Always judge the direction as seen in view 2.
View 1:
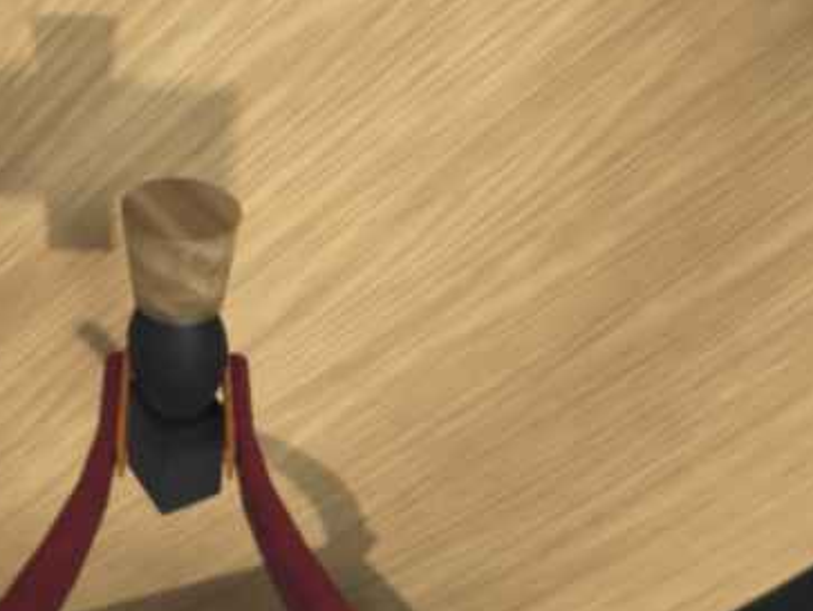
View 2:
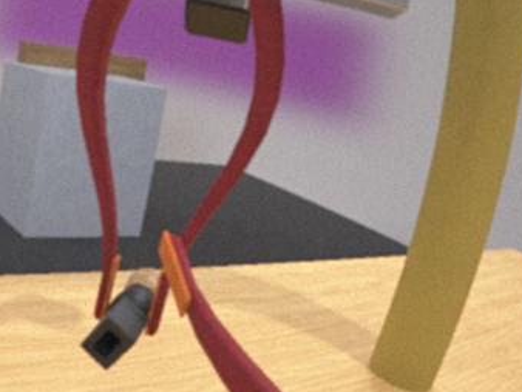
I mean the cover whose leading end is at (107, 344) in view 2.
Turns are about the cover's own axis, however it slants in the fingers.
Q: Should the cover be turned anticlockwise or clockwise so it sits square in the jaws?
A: Anticlockwise
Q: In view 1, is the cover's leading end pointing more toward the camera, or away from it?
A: Away
